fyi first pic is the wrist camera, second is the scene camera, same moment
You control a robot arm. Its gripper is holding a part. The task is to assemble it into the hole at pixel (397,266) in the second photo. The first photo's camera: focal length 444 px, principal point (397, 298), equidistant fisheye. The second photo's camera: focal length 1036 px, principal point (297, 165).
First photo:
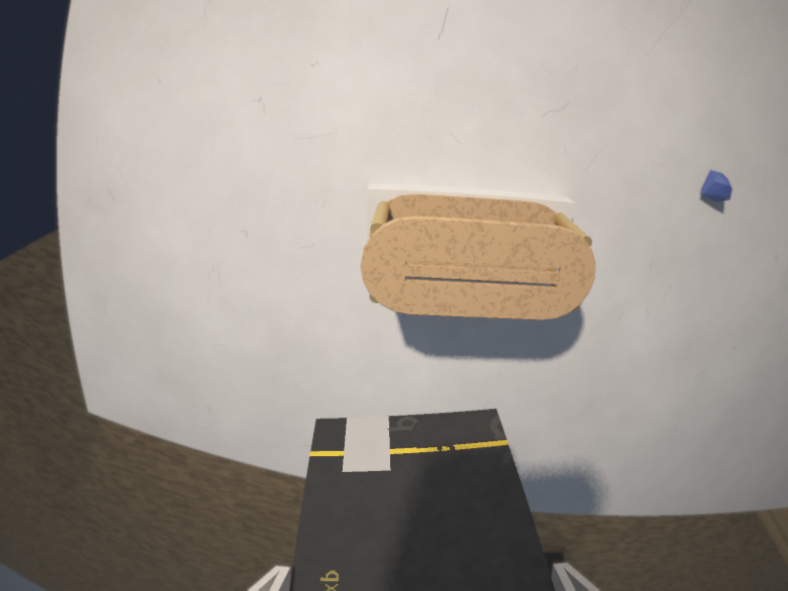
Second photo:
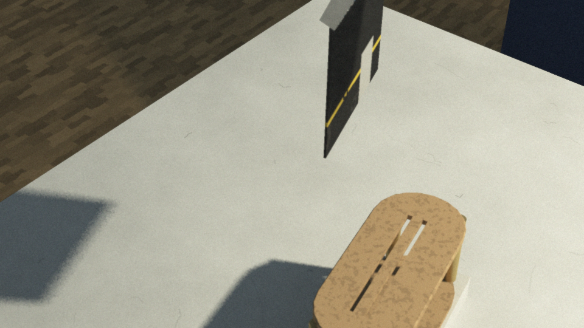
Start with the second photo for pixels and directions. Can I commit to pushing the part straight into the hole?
Not yet. Swing the part's back end 4° away from the camera, pivoting on its tip. Twist it 4° clockwise, as seen from its back end. Move the part 22 mm right and 34 mm toward the camera. Then push it straight in.
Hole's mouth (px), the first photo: (485, 266)
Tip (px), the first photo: (406, 415)
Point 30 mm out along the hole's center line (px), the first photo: (500, 306)
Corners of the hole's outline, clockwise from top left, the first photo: (406, 260), (559, 268), (558, 273), (406, 265)
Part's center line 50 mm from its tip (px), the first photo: (418, 561)
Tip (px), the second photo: (351, 111)
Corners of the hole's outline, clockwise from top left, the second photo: (422, 220), (427, 222), (369, 317), (364, 315)
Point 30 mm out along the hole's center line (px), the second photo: (405, 203)
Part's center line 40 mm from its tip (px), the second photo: (358, 20)
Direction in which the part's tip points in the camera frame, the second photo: [-0.02, 0.73, 0.69]
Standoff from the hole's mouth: 41 mm
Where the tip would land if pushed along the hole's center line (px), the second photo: (345, 197)
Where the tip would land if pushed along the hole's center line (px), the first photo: (408, 343)
